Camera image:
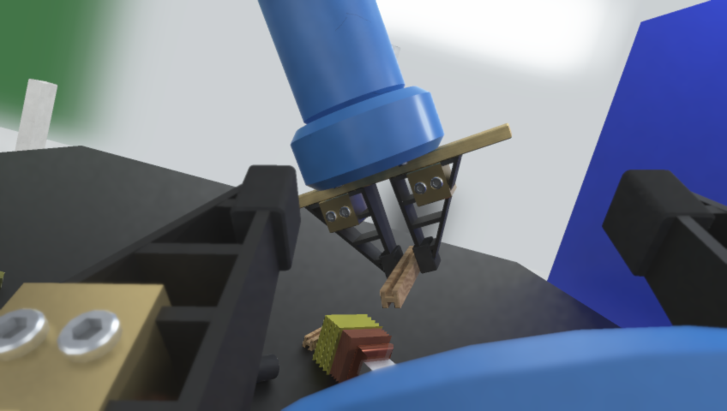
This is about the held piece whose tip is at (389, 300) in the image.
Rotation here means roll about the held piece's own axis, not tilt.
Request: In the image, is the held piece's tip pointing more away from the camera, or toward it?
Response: Toward
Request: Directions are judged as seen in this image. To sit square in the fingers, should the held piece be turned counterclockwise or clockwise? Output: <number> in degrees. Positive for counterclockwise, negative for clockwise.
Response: +12
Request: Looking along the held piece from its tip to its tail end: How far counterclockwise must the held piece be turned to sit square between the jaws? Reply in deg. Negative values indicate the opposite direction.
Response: +12
